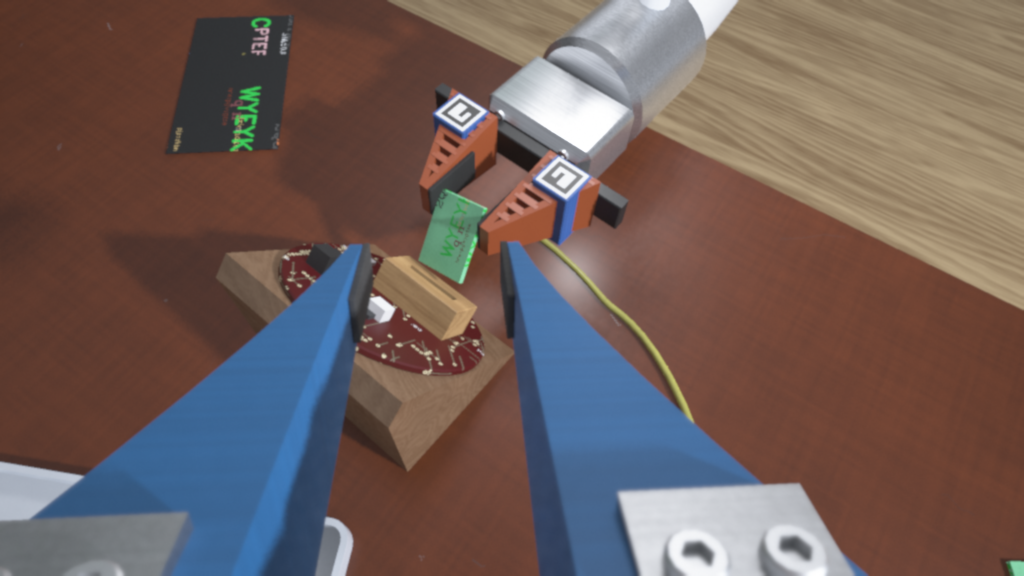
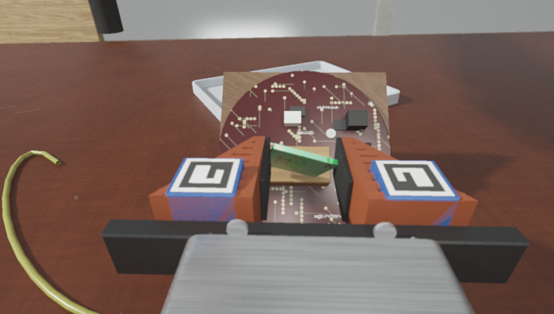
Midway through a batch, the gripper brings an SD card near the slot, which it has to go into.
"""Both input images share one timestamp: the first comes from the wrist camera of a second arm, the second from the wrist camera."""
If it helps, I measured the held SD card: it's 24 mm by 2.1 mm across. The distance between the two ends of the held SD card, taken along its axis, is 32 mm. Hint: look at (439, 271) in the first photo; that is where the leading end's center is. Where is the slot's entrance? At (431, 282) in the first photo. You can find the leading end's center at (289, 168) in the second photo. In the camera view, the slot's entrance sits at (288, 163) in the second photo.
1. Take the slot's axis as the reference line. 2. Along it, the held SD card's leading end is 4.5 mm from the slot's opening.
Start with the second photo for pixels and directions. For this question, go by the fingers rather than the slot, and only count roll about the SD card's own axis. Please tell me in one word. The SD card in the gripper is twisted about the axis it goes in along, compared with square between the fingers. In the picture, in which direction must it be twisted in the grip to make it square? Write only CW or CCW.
CCW
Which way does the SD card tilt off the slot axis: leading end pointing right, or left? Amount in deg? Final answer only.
Left, 11°
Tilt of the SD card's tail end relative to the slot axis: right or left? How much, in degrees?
Right, 11°
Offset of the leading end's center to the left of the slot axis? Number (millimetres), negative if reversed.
0
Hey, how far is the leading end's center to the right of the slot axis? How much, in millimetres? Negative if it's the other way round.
0
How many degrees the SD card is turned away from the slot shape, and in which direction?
12° clockwise
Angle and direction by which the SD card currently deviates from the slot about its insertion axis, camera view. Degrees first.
12° clockwise
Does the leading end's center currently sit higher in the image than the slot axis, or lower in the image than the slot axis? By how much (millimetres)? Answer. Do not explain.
Lower, 3 mm
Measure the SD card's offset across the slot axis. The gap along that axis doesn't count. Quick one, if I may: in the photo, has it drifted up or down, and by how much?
Down, 3 mm
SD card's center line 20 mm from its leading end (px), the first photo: (454, 226)
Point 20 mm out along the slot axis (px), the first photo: (454, 240)
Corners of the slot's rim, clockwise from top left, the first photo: (407, 265), (411, 264), (457, 299), (452, 300)
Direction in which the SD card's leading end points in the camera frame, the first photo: [-0.33, 0.92, 0.23]
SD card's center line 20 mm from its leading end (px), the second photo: (299, 160)
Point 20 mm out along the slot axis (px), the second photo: (288, 154)
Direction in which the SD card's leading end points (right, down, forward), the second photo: [-0.16, 0.19, 0.97]
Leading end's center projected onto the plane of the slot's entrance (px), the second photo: (289, 170)
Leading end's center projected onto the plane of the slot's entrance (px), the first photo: (434, 280)
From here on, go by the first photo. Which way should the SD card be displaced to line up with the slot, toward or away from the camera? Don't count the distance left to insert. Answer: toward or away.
toward
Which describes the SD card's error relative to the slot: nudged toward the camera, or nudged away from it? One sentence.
It's nudged away from the camera.
